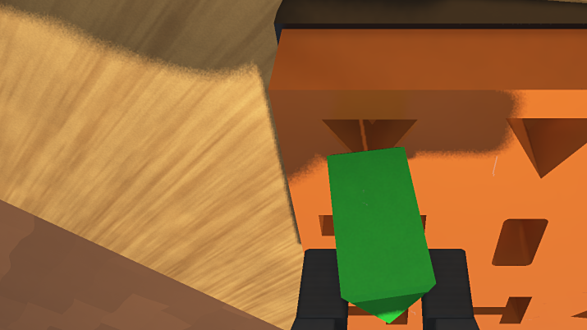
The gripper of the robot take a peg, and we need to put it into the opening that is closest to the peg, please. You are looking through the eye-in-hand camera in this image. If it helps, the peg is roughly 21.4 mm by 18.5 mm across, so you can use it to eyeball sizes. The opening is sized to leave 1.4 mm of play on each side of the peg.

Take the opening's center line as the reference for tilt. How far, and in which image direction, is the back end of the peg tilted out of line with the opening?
9° to the right
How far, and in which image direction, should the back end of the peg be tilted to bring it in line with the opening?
9° to the left
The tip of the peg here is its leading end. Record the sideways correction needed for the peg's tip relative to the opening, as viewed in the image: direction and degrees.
Right, 9°
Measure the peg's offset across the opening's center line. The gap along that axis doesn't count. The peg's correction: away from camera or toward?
Toward the camera.
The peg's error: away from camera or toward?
Away from the camera.
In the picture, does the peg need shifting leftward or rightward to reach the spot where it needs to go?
It needs shifting rightward.
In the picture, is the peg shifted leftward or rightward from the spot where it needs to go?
It's shifted leftward.
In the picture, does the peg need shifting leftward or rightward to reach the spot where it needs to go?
It needs shifting rightward.
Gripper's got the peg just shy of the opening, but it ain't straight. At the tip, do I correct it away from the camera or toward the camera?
Away
